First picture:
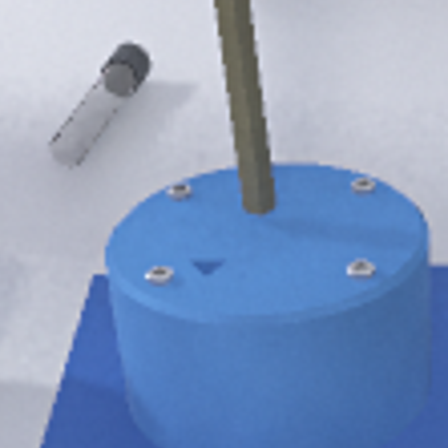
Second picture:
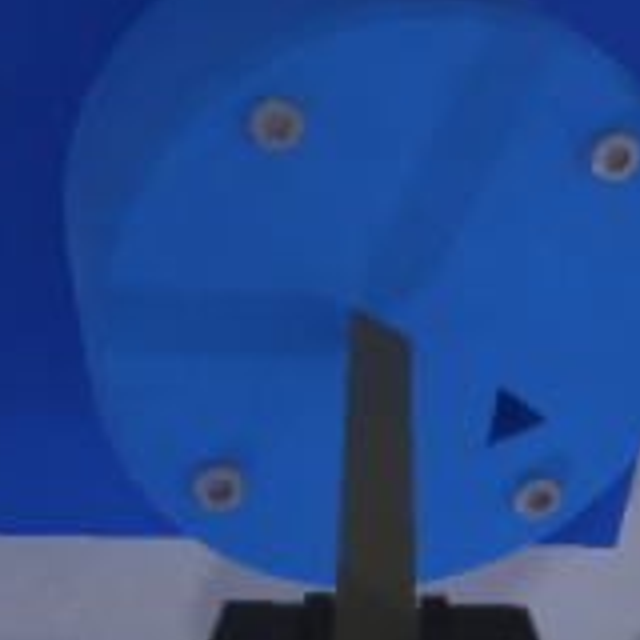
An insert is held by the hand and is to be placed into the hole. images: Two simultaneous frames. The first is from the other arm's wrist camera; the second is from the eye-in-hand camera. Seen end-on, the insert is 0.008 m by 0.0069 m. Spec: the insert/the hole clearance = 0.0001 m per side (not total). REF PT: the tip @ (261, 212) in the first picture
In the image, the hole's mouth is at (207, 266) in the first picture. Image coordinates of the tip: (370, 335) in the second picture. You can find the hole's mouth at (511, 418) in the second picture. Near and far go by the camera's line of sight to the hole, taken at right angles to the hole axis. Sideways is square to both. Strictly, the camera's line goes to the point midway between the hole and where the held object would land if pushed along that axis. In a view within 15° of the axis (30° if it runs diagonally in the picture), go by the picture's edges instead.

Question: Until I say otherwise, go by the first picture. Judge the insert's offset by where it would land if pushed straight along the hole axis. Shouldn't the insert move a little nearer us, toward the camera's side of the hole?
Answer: Yes
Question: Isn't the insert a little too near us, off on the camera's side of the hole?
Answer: No
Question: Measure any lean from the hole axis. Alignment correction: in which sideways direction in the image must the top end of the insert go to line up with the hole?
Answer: Right
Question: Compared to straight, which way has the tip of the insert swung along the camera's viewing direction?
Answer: Toward the camera
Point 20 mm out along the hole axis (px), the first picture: (198, 185)
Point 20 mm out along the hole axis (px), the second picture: (568, 504)
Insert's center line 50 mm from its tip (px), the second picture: (363, 607)
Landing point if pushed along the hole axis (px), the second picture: (365, 327)
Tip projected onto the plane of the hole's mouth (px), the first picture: (262, 221)
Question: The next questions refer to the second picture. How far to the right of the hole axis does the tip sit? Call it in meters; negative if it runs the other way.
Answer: -0.0091
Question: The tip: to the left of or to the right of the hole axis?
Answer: Left
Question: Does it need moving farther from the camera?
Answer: Yes.
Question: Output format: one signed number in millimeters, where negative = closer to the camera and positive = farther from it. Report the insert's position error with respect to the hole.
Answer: -21.2
